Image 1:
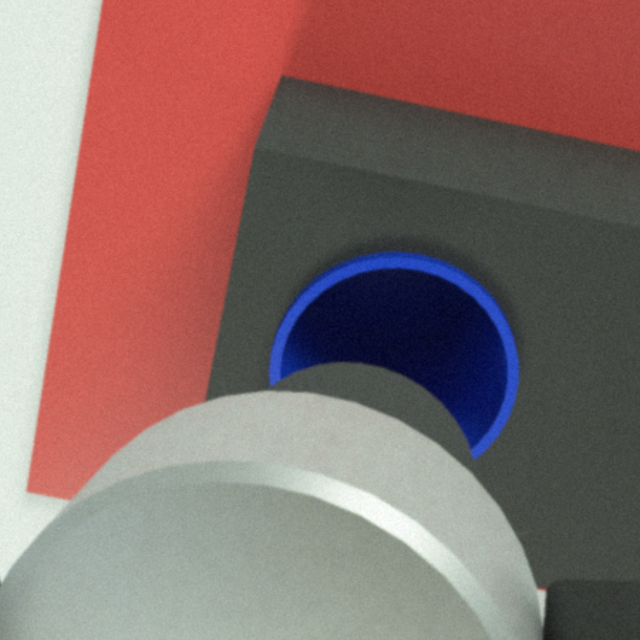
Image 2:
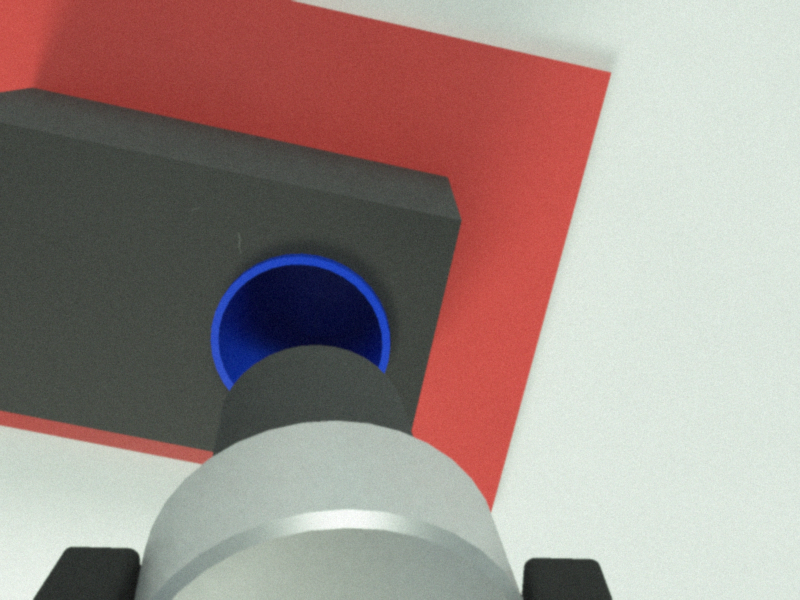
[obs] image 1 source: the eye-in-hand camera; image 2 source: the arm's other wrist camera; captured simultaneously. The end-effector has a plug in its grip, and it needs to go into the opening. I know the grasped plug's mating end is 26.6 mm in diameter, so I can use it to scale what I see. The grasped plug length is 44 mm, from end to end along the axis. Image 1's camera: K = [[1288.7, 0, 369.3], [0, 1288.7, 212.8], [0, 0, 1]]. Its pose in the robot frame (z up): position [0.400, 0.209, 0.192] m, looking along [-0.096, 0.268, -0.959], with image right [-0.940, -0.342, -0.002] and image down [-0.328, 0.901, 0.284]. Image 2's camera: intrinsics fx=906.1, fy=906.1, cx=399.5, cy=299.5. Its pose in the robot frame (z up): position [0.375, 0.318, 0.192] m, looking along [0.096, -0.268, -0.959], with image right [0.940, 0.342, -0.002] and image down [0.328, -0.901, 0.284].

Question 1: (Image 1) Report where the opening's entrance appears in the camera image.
[394, 375]
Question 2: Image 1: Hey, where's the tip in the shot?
[349, 486]
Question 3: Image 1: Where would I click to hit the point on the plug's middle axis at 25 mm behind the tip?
[301, 606]
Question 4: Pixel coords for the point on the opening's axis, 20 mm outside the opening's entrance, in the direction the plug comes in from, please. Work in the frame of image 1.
[397, 453]
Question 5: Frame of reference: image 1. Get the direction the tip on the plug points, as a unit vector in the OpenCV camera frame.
[0.13, -0.16, 0.98]
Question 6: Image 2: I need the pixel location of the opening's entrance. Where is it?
[300, 343]
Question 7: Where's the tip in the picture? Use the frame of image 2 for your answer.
[312, 428]
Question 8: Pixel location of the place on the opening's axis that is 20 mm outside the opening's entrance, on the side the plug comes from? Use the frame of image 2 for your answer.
[285, 389]
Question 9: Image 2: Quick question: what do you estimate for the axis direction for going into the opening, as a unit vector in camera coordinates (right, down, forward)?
[0.00, -0.28, 0.96]
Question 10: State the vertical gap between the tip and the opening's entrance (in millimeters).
30 mm
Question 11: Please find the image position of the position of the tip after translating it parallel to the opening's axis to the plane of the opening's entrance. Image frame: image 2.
[329, 352]
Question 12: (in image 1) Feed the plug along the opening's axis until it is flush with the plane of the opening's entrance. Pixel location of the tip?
[353, 363]
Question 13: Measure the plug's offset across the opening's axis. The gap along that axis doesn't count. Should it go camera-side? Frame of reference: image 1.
No.
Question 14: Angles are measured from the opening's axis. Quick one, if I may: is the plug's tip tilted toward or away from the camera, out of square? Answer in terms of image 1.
Away
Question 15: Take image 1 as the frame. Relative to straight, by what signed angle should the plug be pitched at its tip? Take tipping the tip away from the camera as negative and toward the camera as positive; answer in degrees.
+7°
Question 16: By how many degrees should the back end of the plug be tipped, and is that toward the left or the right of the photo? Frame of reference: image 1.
8°, toward the right.
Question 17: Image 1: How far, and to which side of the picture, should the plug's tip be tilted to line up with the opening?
8° to the left
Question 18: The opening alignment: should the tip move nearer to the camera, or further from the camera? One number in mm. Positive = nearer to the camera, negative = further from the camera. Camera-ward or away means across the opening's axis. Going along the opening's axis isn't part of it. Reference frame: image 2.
0
